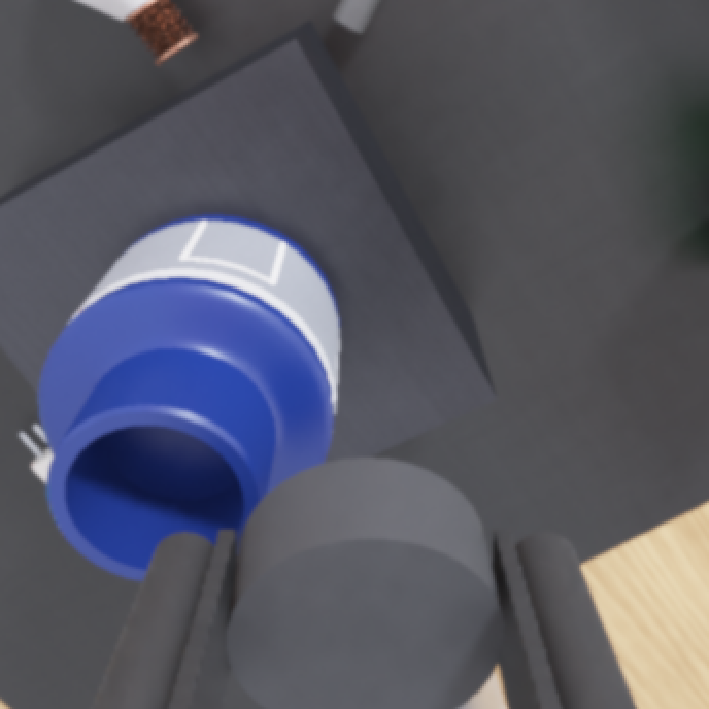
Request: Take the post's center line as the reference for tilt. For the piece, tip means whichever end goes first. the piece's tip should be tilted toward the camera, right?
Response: no
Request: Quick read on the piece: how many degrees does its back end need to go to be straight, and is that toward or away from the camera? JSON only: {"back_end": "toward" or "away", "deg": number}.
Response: {"back_end": "toward", "deg": 2.6}
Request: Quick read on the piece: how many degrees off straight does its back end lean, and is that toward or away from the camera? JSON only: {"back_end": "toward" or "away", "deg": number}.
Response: {"back_end": "away", "deg": 2.6}
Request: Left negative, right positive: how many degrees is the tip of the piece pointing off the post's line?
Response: -2.4°
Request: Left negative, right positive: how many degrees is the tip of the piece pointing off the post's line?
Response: -2.4°
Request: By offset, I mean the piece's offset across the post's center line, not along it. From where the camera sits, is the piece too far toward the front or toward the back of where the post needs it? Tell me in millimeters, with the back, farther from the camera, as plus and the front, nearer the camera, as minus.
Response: +1 mm
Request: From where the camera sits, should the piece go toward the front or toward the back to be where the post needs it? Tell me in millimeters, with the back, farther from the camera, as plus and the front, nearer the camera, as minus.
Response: -1 mm
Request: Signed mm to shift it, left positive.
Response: 32 mm
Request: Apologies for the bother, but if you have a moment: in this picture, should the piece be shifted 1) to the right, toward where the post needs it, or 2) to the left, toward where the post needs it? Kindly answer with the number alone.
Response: 2
